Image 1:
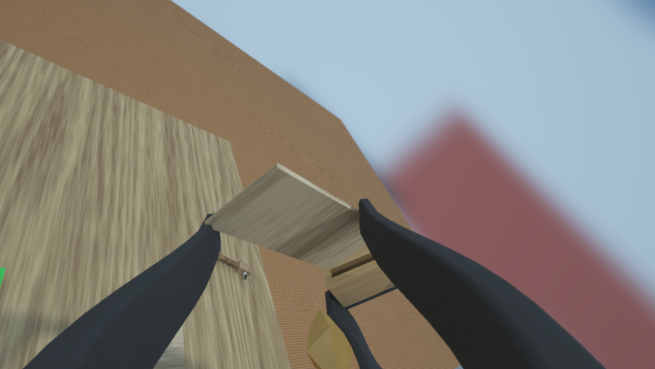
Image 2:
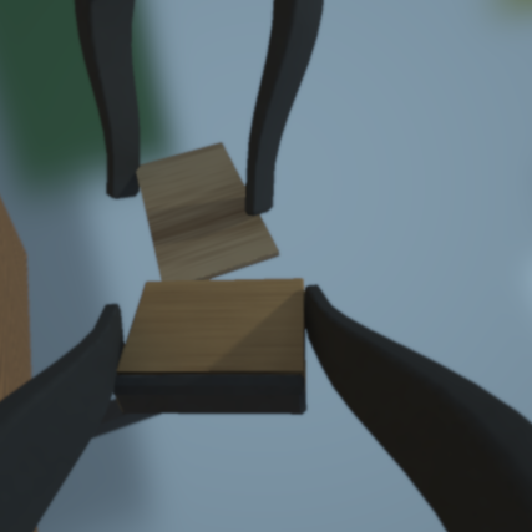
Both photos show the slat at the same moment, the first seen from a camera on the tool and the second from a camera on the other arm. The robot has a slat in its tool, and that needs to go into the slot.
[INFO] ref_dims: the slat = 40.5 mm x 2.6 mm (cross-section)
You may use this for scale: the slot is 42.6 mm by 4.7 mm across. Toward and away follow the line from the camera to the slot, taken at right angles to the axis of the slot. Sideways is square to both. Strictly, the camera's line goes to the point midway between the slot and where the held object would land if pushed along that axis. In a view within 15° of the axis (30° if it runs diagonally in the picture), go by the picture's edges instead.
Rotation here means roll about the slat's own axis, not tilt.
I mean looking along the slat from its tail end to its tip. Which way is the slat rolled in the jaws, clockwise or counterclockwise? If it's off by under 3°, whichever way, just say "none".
counterclockwise

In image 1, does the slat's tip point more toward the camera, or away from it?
away

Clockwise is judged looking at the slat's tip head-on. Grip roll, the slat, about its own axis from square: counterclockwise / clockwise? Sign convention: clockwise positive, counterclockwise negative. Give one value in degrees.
7

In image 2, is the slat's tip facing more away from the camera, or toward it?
toward
